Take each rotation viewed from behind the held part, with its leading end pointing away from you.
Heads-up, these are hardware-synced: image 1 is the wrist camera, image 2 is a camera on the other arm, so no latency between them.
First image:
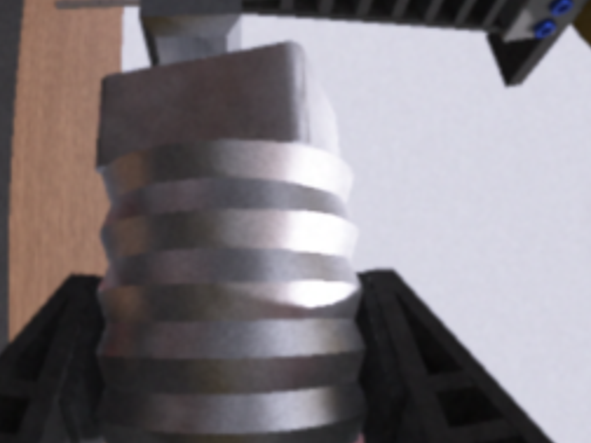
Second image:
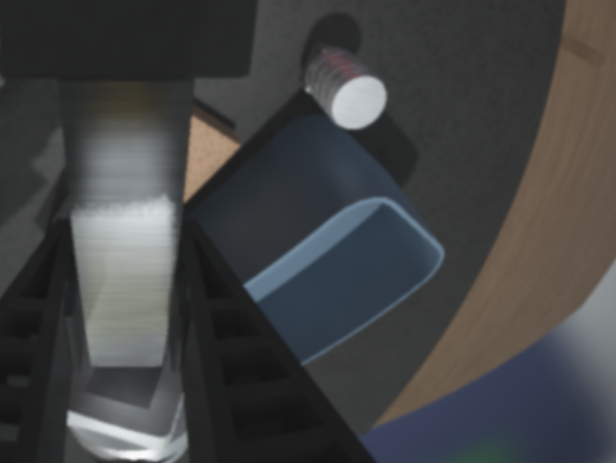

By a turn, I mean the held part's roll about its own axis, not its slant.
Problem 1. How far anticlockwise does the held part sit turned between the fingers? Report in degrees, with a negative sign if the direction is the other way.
18
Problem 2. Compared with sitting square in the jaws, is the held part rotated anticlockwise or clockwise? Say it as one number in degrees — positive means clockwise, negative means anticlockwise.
-18
